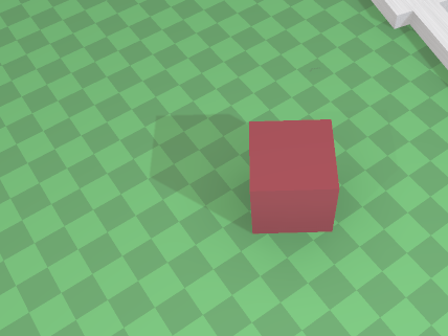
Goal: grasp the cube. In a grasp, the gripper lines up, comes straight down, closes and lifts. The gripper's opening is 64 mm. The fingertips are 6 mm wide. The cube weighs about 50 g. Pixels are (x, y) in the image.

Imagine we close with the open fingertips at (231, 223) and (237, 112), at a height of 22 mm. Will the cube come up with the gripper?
No
